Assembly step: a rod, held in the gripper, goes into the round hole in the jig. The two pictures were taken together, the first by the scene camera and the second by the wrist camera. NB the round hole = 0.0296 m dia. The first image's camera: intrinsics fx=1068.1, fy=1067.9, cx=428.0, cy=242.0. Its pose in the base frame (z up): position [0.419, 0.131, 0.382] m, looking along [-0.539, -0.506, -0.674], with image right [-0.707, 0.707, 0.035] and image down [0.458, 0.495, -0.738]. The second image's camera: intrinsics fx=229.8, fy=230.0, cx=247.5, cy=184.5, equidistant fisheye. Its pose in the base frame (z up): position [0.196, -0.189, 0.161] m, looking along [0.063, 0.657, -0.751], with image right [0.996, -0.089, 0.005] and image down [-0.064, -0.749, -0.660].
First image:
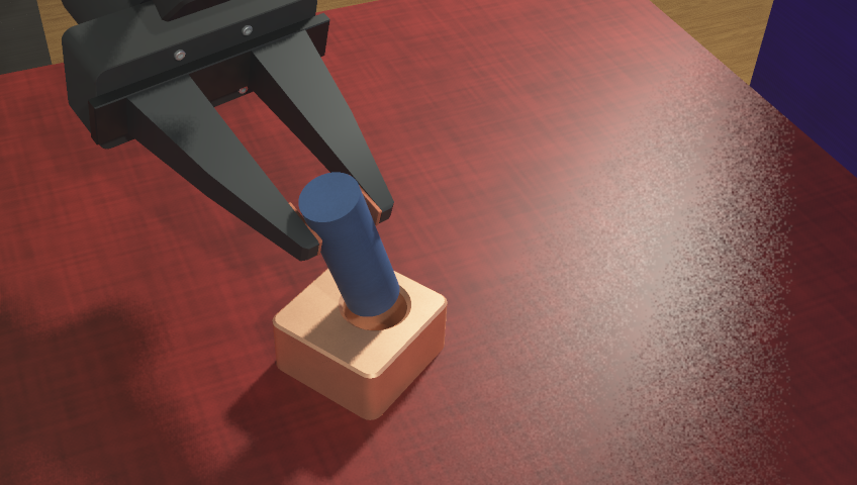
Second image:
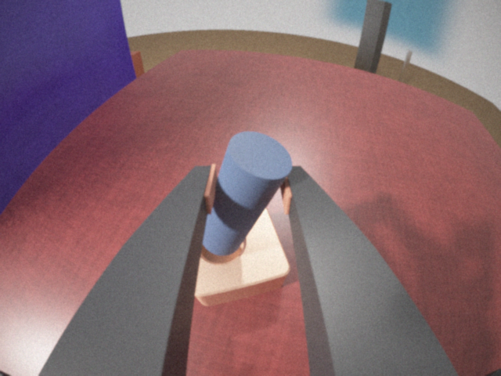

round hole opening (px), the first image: (375, 303)
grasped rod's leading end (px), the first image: (372, 292)
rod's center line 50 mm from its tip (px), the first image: (342, 226)
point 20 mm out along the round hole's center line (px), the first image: (375, 272)
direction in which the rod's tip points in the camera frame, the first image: [0.20, 0.59, 0.78]
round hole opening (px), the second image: (220, 241)
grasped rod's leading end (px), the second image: (221, 236)
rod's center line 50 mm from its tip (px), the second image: (245, 185)
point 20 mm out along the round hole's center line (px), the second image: (217, 224)
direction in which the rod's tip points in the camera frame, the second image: [-0.30, 0.62, 0.72]
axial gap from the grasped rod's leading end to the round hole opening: 7.5 mm
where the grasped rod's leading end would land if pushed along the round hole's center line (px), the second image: (222, 241)
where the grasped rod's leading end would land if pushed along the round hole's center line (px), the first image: (372, 304)
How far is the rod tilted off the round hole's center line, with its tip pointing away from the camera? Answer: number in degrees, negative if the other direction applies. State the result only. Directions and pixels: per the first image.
10.3
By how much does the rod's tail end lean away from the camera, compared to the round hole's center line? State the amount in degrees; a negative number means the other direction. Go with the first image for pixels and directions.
-10.3
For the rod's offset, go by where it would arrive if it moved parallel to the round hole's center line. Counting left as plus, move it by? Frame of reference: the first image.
-1.4 mm
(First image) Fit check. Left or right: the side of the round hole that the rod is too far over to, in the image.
Left
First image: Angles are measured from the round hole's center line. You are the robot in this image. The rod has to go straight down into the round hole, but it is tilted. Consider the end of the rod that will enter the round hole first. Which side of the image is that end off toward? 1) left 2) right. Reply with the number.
2
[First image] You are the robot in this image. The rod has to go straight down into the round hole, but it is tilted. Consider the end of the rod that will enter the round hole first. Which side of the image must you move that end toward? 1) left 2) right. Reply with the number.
1
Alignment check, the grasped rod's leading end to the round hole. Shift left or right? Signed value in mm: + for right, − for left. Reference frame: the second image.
-1.1
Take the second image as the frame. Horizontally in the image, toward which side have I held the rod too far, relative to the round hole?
The right.
